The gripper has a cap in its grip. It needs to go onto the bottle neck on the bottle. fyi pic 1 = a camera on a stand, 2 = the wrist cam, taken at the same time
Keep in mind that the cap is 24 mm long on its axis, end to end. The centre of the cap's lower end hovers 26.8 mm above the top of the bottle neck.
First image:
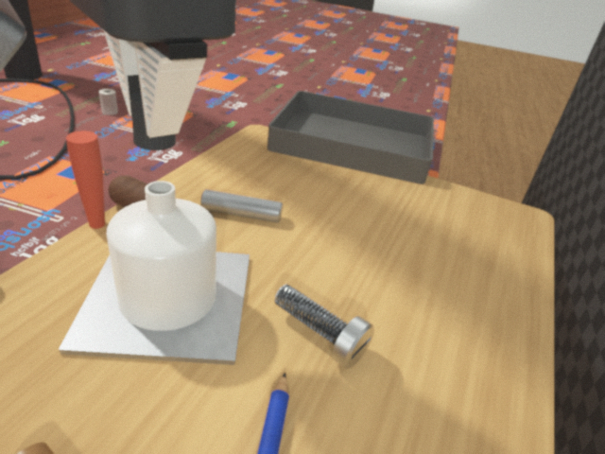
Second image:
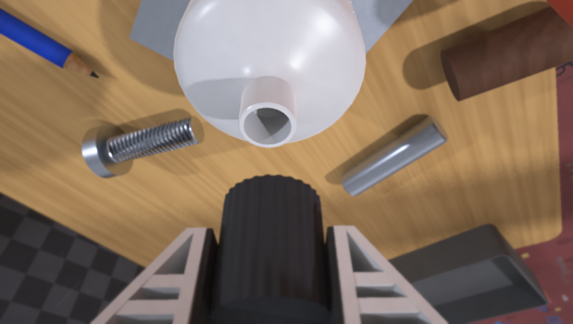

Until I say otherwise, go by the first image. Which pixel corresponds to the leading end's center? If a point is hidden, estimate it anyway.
(154, 142)
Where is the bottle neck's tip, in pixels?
(160, 187)
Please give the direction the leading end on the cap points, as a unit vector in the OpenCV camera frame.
[-0.14, 0.83, 0.55]
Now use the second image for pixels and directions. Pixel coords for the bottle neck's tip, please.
(267, 127)
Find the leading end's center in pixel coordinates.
(272, 205)
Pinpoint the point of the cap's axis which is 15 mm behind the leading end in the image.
(271, 270)
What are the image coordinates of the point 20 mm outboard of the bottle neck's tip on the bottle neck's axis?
(264, 182)
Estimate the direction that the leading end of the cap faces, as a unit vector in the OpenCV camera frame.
[-0.01, -0.75, 0.66]
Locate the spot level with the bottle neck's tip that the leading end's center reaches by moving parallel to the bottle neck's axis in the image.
(274, 126)
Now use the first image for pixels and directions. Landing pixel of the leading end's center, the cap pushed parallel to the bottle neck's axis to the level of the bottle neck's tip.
(158, 186)
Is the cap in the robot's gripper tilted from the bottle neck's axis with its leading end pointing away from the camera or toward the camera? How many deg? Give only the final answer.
1° toward
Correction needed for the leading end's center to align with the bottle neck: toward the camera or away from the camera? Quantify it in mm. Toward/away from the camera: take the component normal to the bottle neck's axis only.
1.8 mm toward
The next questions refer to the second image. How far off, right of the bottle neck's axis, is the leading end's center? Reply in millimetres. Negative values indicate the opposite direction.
2.0
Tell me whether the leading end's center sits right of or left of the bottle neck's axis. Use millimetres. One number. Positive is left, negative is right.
-2.0
